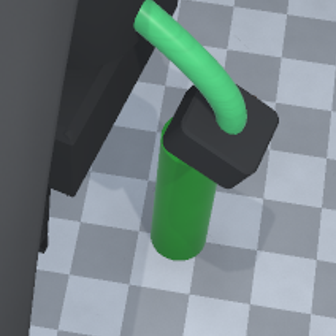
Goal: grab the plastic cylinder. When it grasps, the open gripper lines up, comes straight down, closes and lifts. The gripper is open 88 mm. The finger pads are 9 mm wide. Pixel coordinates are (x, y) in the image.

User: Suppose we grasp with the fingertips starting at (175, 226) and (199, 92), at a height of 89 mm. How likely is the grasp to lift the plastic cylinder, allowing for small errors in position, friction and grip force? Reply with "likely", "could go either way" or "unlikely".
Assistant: likely
